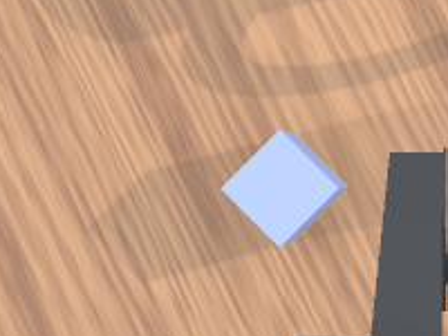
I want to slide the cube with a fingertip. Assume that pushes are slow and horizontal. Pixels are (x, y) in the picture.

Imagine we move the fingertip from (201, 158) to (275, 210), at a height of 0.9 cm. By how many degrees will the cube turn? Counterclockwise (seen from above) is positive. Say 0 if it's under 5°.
55
